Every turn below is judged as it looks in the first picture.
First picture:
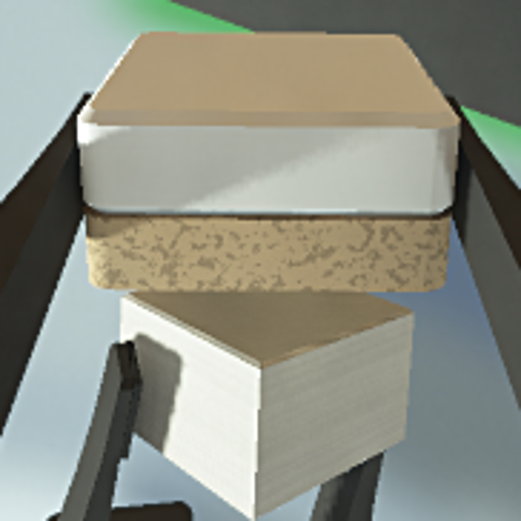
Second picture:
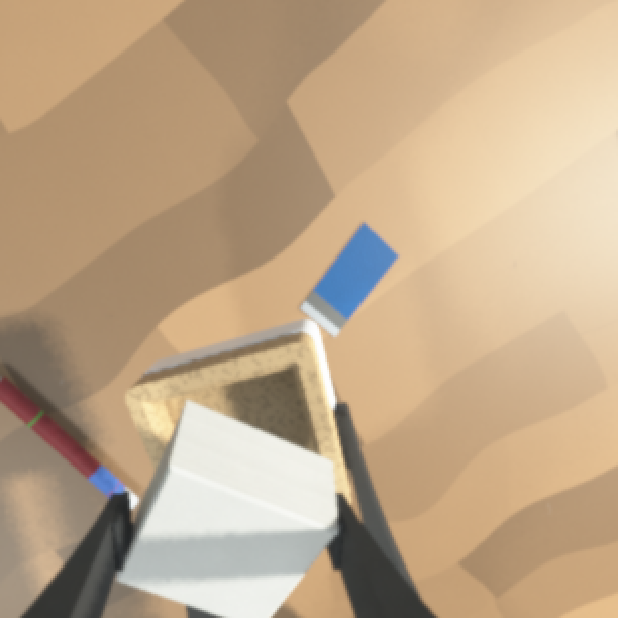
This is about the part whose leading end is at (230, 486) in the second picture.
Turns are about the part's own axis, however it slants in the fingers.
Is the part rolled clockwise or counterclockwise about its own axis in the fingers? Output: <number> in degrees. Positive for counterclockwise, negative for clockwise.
24
